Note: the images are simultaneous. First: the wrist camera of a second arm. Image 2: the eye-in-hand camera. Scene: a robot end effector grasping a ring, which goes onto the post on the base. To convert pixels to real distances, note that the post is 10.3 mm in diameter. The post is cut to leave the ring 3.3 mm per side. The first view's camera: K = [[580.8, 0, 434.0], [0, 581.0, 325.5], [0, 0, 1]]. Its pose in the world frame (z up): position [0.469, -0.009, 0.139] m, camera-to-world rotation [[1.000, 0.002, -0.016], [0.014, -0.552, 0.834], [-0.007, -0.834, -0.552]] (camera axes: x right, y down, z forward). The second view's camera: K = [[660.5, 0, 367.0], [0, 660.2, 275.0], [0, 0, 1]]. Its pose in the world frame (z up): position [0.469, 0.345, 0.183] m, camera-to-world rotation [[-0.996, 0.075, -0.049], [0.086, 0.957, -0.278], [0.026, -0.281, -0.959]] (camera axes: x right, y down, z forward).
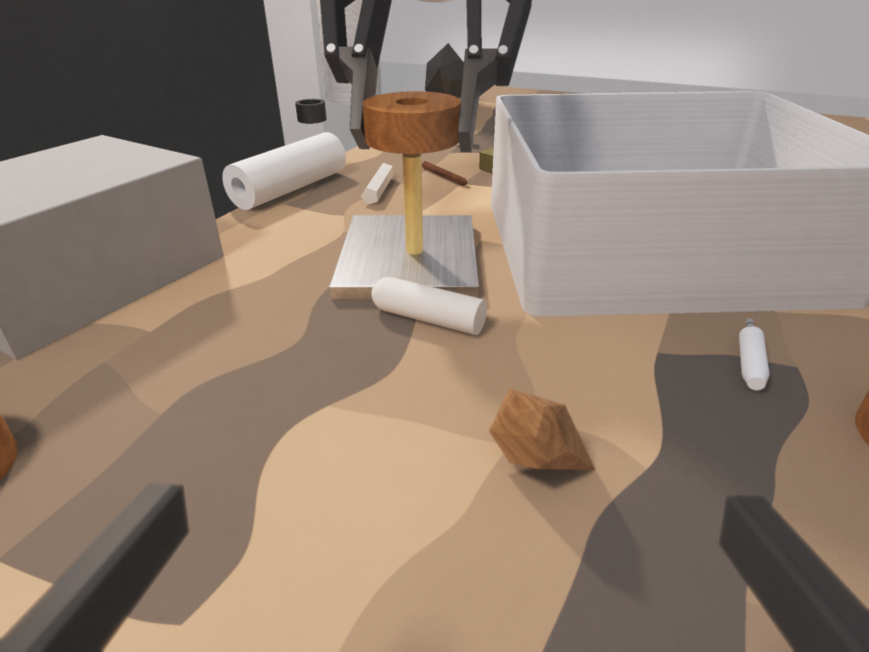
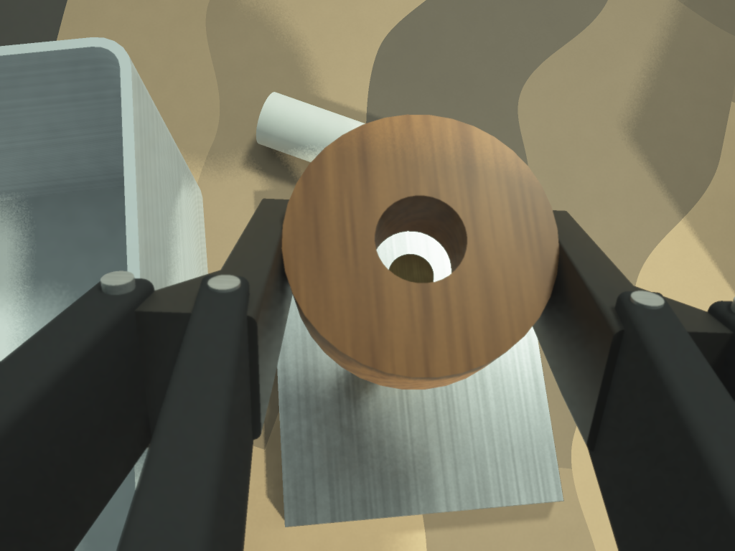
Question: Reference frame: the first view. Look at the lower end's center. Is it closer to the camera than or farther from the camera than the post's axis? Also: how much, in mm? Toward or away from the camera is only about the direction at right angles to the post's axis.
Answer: Farther, 1 mm
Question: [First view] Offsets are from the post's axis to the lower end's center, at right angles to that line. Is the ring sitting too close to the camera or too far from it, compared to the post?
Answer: Too far
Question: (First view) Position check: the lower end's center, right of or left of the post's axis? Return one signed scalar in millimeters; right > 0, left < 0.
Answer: +1
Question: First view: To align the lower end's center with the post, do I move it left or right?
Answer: Left
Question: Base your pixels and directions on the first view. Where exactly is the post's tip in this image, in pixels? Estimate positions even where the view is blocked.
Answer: [411, 155]
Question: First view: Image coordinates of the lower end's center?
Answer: [412, 140]
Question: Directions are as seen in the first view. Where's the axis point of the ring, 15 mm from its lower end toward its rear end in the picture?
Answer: [412, 111]
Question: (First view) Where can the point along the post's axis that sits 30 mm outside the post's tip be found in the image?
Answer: [410, 96]
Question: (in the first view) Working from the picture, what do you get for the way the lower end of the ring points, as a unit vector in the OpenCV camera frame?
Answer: [0.01, 0.84, 0.55]
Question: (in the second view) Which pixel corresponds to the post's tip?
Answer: [410, 275]
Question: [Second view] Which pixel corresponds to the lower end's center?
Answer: [411, 269]
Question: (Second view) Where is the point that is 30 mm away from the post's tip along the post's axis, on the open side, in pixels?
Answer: [425, 228]
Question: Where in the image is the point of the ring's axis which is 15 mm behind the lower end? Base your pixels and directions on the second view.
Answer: [418, 246]
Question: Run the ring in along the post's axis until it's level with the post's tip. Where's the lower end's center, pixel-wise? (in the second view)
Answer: [408, 279]
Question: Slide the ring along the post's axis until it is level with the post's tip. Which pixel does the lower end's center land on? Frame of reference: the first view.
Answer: [413, 154]
